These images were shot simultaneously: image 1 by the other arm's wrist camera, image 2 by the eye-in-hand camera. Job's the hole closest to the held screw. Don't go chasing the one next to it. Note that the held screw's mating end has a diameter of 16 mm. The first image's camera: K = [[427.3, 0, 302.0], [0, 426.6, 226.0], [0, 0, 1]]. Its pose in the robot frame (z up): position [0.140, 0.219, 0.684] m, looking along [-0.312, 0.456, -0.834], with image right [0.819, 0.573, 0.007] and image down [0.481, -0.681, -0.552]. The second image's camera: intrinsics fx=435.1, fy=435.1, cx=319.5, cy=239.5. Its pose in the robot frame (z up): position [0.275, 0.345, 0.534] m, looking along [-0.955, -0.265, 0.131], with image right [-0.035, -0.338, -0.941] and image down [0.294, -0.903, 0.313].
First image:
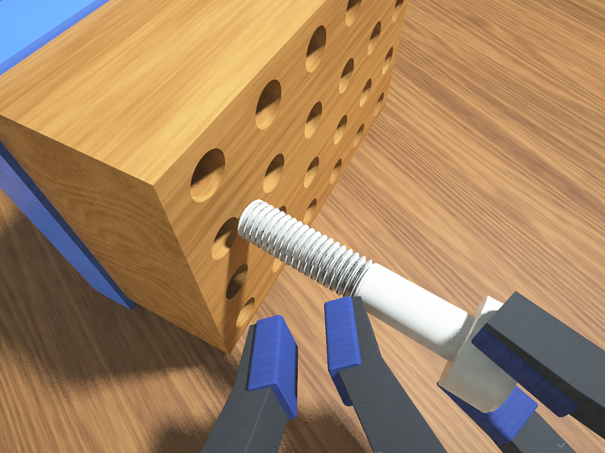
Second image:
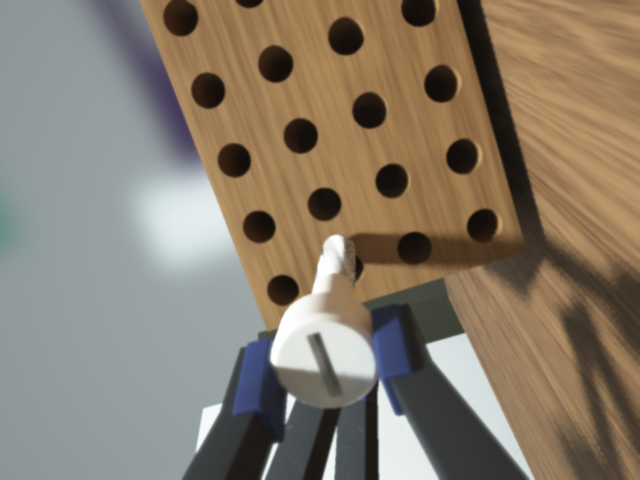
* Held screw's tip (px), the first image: (250, 218)
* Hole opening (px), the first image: (225, 238)
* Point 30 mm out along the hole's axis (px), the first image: (299, 274)
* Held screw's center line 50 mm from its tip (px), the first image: (369, 286)
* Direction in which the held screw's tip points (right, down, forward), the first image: [-0.82, -0.45, 0.35]
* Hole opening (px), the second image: (347, 269)
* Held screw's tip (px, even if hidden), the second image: (339, 249)
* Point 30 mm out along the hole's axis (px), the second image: (346, 287)
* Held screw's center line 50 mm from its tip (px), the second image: (333, 293)
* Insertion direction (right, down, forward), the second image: [0.08, -0.18, 0.98]
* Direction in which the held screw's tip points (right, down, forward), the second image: [0.08, -0.31, 0.95]
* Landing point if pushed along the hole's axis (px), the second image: (339, 248)
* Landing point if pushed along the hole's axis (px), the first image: (243, 214)

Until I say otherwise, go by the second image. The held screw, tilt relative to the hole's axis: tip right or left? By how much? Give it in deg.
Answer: 0°

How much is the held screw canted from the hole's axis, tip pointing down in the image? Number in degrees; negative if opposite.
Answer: -7

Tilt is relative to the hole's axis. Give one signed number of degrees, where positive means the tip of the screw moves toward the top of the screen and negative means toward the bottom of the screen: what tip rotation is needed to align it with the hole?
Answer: -7

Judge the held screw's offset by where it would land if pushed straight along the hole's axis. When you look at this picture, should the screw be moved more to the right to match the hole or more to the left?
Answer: right

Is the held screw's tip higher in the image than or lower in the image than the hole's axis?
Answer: Higher
